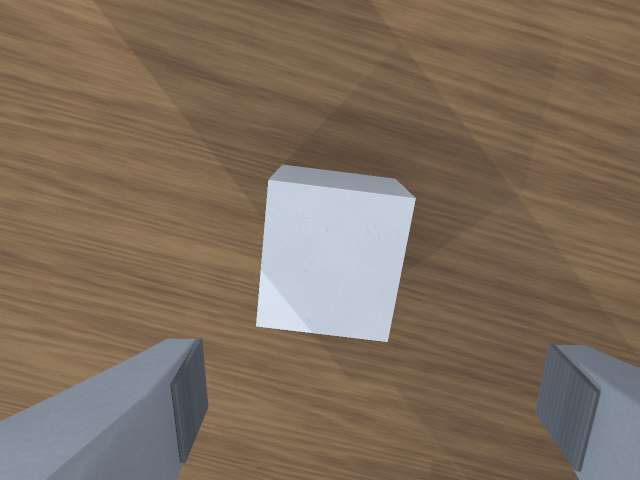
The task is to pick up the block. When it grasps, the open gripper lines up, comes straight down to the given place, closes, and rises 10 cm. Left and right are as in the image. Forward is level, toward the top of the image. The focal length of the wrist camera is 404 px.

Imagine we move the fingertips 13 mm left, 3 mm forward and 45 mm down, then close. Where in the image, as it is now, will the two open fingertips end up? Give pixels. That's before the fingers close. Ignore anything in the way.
(204, 278) and (430, 281)

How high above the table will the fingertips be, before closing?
45 mm

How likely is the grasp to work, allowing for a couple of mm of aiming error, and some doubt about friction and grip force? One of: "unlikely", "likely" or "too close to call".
unlikely
